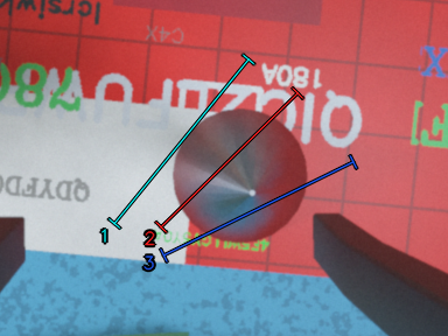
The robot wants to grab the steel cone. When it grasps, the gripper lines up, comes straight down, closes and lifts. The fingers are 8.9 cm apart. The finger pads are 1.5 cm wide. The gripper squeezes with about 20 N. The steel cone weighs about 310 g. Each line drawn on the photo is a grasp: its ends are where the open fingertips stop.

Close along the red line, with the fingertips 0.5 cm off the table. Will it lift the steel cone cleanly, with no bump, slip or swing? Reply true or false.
false
